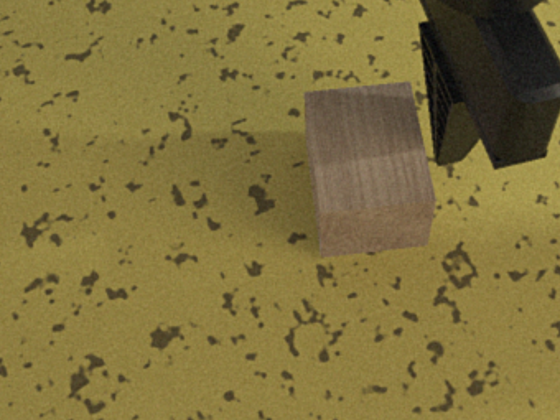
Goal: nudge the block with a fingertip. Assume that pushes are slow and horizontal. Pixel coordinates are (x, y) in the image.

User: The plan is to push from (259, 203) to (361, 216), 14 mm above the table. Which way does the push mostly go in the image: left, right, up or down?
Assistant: right

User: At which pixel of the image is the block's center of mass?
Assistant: (366, 169)

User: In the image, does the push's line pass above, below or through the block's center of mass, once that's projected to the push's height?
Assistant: Below it

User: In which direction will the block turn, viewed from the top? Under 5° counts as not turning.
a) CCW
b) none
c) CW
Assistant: a
